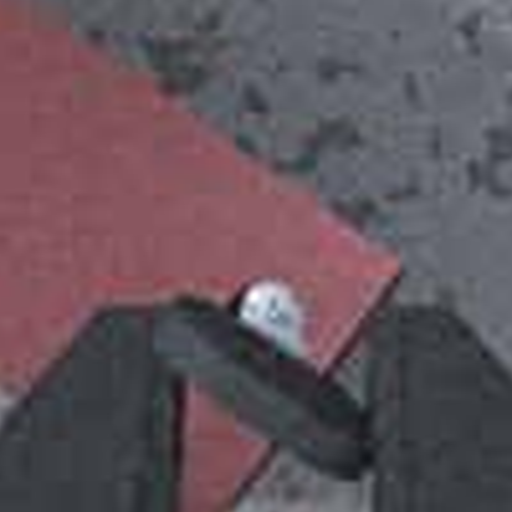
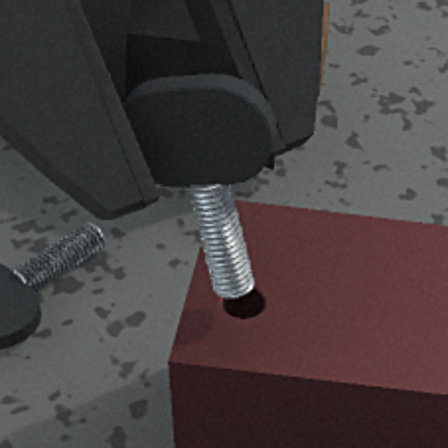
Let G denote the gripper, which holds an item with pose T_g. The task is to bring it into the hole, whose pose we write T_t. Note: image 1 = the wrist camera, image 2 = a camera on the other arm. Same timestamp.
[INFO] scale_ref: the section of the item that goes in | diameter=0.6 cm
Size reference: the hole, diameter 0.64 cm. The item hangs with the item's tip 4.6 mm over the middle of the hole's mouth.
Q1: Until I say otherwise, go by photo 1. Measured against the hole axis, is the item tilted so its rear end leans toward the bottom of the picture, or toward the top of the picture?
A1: down
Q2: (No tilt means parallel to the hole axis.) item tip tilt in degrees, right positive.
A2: -5
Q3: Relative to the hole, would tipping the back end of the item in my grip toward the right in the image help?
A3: No
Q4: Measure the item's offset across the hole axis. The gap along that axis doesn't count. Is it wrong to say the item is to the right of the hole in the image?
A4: No
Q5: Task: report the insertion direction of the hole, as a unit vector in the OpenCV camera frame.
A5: [0.09, -0.01, 1.00]
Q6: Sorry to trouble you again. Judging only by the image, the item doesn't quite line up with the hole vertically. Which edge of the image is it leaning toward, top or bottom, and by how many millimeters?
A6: Top, 1 mm
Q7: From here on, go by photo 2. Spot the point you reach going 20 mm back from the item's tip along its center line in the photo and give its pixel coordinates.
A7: [204, 168]
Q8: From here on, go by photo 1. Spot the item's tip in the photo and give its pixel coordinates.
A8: [271, 311]
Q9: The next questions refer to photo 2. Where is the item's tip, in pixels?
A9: [234, 287]
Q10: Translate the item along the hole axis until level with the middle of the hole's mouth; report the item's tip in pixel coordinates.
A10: [234, 308]
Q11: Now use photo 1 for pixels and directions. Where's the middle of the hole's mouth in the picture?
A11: [257, 318]
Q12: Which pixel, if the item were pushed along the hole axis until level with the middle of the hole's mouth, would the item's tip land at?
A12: [275, 312]
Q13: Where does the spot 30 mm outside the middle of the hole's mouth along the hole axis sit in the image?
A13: [220, 314]
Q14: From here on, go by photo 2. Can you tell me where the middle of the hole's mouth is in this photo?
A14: [243, 301]
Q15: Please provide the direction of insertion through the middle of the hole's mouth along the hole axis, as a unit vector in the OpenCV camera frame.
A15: [-0.09, 0.69, 0.71]
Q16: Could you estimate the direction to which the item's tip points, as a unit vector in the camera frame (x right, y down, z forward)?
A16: [0.12, 0.81, 0.58]
